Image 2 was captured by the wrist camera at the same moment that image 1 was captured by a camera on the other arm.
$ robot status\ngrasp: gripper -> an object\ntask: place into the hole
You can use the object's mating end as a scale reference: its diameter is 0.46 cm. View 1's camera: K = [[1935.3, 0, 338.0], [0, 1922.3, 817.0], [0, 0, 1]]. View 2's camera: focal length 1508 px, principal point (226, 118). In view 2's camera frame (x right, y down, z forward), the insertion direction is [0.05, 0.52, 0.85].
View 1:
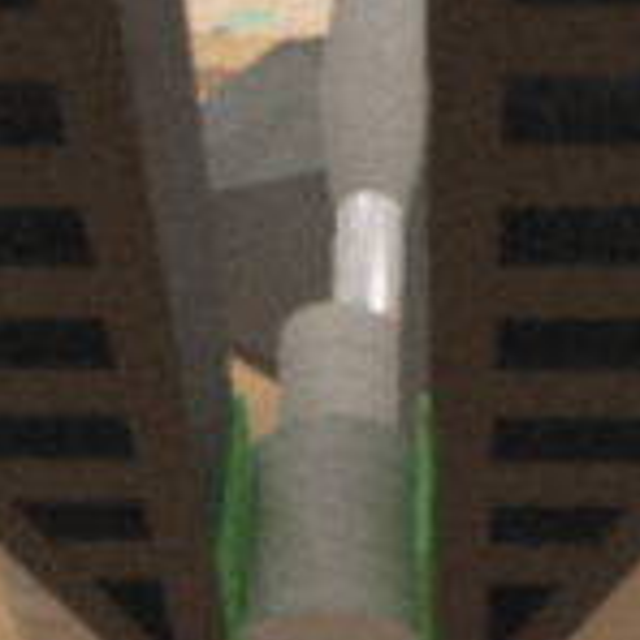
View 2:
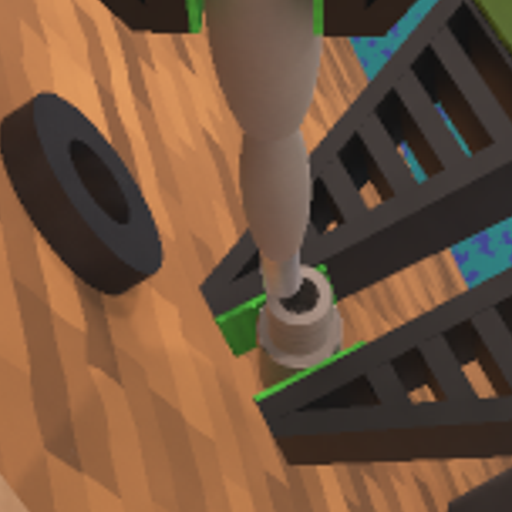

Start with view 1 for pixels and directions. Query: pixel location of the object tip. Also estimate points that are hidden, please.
(365, 330)
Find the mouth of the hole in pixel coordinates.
(339, 339)
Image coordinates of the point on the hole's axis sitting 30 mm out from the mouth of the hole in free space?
(347, 4)
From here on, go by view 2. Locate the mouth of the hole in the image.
(298, 295)
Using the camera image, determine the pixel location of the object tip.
(281, 281)
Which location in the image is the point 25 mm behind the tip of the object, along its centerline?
(274, 178)
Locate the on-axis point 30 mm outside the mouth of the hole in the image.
(296, 173)
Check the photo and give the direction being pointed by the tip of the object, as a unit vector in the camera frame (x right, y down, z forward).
[0.06, 0.53, 0.84]
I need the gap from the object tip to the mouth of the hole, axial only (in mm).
2
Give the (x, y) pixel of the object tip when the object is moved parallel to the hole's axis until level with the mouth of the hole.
(282, 288)
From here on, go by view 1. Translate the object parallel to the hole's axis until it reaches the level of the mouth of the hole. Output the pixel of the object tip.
(365, 352)
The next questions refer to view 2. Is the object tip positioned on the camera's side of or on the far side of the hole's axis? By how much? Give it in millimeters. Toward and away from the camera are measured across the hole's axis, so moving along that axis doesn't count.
1 mm to the far side
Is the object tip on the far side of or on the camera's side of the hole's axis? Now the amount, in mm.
1 mm to the far side
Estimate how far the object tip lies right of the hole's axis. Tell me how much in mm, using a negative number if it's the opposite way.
-2
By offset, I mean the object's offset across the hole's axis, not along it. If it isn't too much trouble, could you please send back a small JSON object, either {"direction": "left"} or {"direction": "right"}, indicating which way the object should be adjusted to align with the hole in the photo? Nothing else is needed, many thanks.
{"direction": "right"}
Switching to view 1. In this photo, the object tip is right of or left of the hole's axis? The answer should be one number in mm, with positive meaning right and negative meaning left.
2
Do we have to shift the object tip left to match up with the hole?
yes
